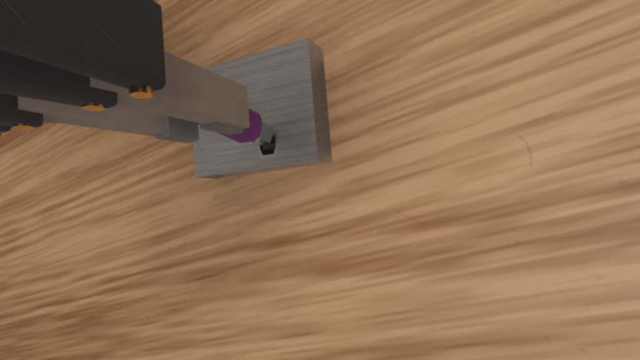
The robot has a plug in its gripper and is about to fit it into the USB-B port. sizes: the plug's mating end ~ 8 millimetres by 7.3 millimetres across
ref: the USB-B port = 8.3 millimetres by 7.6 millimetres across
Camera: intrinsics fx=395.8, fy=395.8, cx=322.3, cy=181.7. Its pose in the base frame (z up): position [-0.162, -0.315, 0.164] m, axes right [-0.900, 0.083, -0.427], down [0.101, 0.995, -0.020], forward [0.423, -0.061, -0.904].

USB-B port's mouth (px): (267, 146)
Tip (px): (264, 136)
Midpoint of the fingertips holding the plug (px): (212, 114)
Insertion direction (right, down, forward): [0.43, 0.02, 0.90]
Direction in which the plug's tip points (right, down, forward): [0.43, 0.19, 0.88]
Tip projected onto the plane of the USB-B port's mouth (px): (267, 137)
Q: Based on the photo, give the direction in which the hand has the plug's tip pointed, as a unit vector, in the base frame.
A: [0.00, 0.17, -0.99]
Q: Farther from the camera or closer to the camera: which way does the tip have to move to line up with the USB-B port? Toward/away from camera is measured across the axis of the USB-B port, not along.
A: Closer
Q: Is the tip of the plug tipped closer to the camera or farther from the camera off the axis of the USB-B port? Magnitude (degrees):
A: 3° closer
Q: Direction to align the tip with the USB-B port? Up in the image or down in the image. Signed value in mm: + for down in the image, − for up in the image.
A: 3.9
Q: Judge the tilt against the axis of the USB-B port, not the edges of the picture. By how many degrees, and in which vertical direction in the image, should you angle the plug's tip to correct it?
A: 9° up
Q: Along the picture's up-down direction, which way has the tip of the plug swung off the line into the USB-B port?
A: Downward
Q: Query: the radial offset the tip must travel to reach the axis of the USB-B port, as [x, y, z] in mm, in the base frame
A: [0.1, 4.1, 0.0]
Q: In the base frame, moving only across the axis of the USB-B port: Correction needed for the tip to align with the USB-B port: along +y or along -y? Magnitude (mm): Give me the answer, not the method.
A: 4.1 mm +y
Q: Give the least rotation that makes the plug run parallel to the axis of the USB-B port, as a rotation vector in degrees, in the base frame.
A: [-10, 0, 0]
